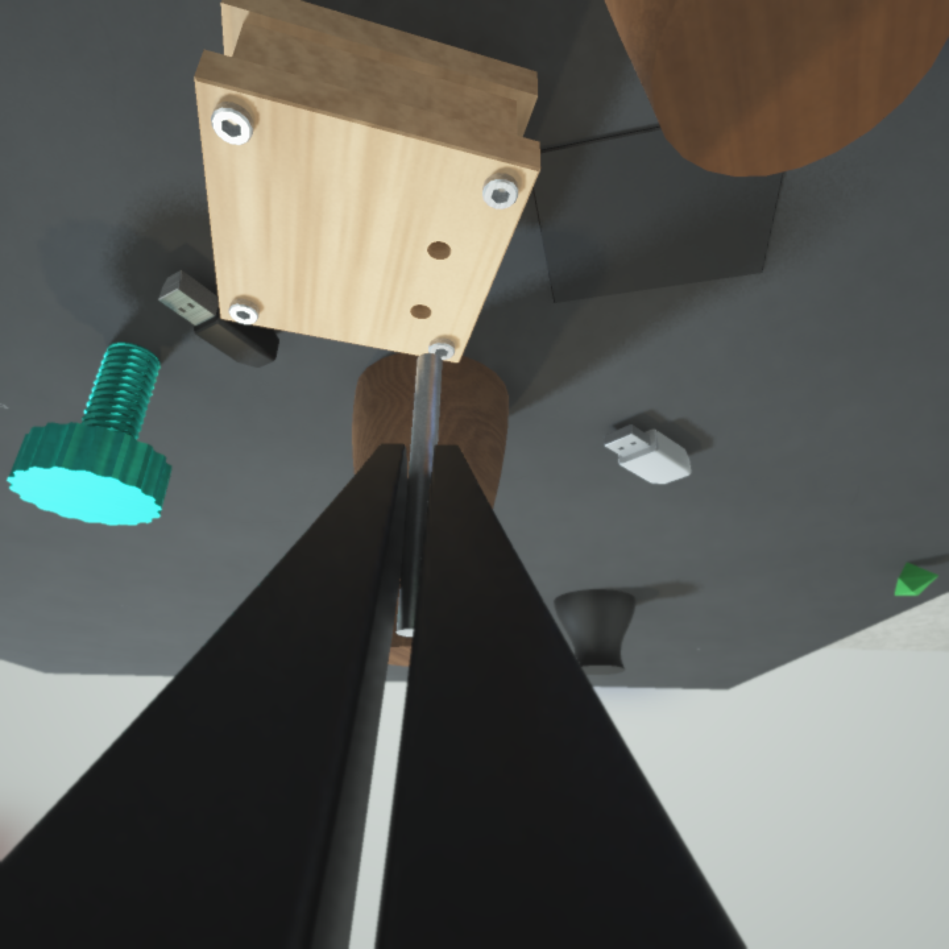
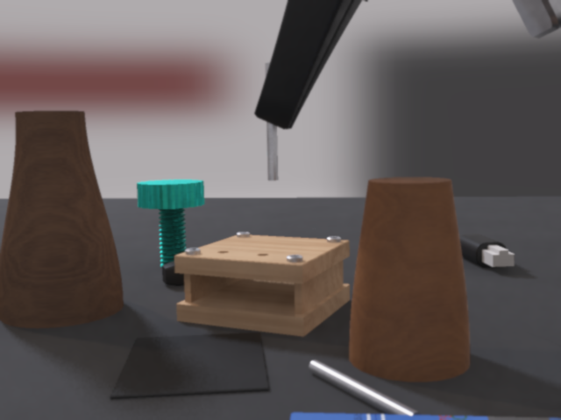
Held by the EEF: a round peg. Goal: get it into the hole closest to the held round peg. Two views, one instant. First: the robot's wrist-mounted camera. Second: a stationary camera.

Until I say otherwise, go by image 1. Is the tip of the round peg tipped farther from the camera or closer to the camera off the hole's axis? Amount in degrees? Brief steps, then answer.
Tip at [429, 360]
30 mm back along its center line: [418, 525]
If it were straight, that would be at [418, 525]
The difference has a component of 0.0 px farther from the camera
At about 2.6 px/mm, that's 0.0 / 2.6 = 0.0 mm
Its tail end leans asin(0.0 / 30) = 0° that way
So: 0 degrees
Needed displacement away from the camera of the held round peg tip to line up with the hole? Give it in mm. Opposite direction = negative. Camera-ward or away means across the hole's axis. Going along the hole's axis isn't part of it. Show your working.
Image 1: tip at [429, 360], hole at [439, 250]
Image 2: tip at [272, 180], hole at [262, 254]
Let g be the gap along the axis, d the offset away from image 1's camera, and s the offset to the right in image 1
s ≈ -0.4 mm
In image 1 it looks 17.6 mm out along the axis: 0.69 g + 0.72 d = 17.6
In image 2 it looks 29.6 mm out along the axis: 0.98 g + 0.05 d - 0.18 s = 29.6
Solving: g = 30.4 mm, d = -4.7 mm
So: 4.7
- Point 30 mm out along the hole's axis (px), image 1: [431, 375]
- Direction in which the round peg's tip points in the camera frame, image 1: [0.02, -0.89, 0.46]
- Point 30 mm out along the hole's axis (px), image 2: [261, 181]
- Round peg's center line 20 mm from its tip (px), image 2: [271, 129]
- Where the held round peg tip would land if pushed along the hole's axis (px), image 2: [274, 254]
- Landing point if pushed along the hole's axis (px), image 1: [438, 231]
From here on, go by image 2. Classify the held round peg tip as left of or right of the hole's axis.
Right
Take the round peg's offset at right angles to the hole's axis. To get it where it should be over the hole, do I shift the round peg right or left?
left
